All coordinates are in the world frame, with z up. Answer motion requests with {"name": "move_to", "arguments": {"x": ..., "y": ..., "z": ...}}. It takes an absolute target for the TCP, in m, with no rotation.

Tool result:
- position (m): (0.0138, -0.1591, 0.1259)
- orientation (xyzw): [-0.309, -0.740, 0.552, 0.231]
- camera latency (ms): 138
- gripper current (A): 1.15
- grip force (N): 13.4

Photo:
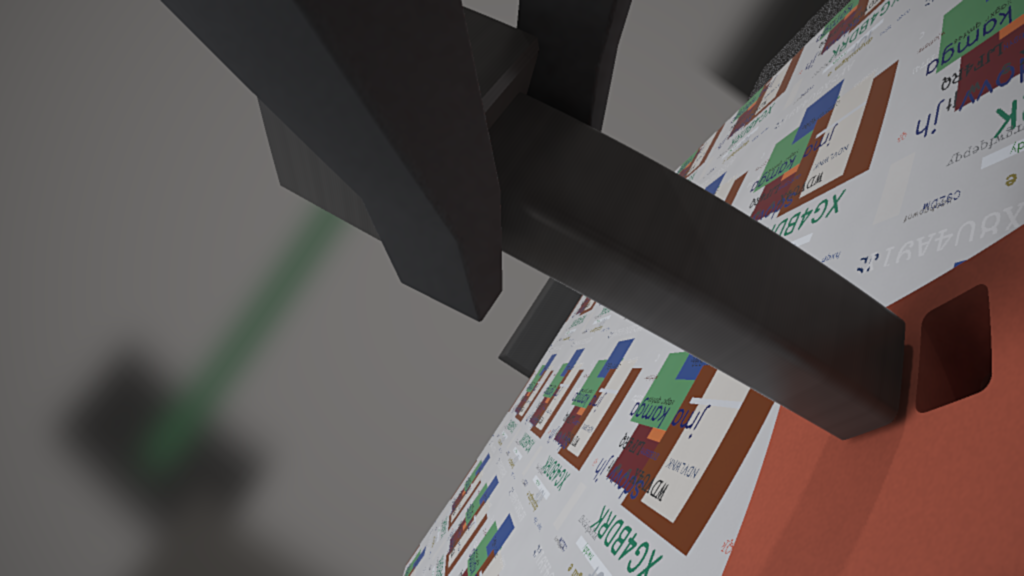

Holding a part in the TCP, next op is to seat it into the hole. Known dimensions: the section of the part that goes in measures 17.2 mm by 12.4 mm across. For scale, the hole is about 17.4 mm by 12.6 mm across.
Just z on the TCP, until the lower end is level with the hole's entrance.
{"name": "move_to", "arguments": {"x": 0.0138, "y": -0.1591, "z": 0.1241}}
